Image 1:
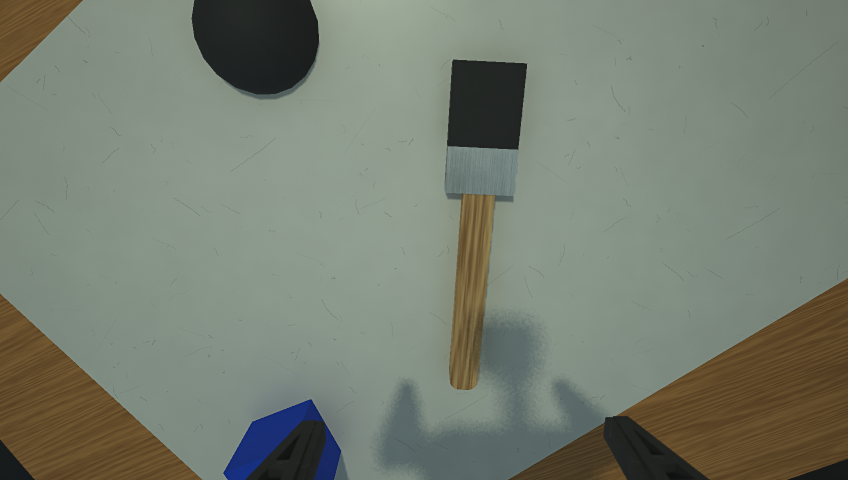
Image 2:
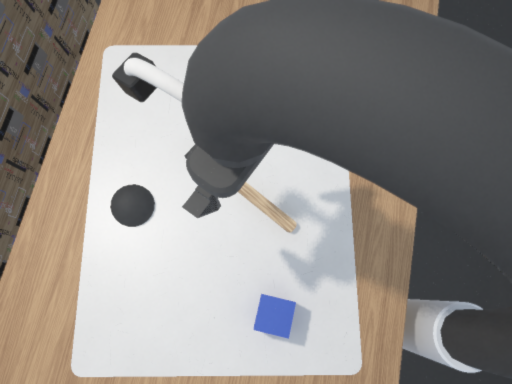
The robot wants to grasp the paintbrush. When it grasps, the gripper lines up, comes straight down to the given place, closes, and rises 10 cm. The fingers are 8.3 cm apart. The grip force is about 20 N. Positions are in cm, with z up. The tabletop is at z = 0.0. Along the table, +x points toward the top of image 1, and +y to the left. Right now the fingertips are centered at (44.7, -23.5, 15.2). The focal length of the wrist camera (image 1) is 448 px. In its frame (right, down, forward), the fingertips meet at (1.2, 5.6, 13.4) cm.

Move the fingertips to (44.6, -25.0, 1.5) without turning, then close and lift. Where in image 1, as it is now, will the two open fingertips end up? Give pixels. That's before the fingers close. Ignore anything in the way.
(400, 275) and (540, 273)

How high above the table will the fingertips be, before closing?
1.5 cm

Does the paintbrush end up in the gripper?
No

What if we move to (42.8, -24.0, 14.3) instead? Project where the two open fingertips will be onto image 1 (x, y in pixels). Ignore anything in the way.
(348, 459) and (598, 455)

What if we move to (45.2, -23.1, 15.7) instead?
(305, 427) and (596, 423)

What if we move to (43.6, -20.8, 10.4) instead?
(286, 372) and (489, 369)

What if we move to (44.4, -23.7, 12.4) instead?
(348, 382) and (578, 379)

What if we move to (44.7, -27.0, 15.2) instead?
(441, 430) and (719, 426)

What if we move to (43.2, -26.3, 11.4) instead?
(420, 396) and (633, 393)

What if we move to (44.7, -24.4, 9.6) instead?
(375, 339) and (573, 336)

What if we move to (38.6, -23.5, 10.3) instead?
(357, 471) and (546, 468)
